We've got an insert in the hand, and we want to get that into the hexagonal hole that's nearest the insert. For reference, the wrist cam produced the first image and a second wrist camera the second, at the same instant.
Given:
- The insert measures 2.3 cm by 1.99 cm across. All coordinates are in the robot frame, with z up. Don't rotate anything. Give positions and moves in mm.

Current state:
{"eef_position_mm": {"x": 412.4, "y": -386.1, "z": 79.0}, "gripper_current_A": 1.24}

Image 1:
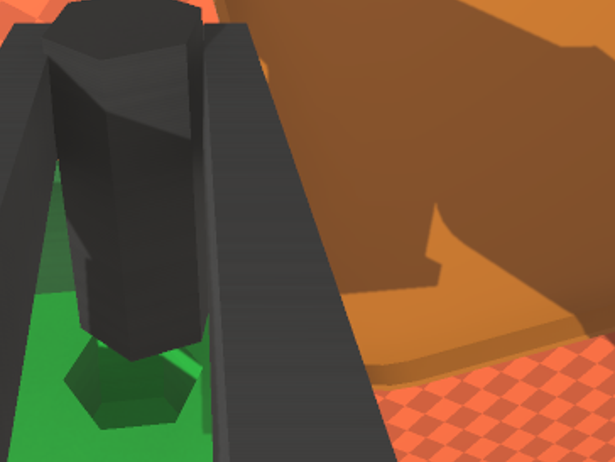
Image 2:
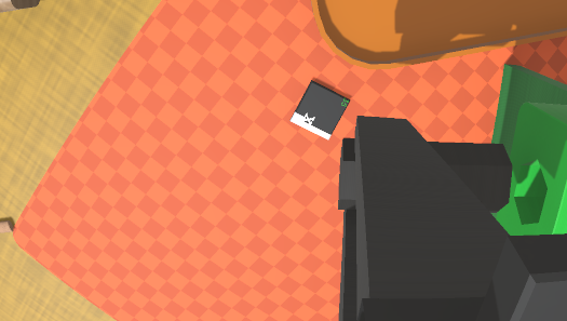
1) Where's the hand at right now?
{"x": 412.4, "y": -386.1, "z": 79.0}
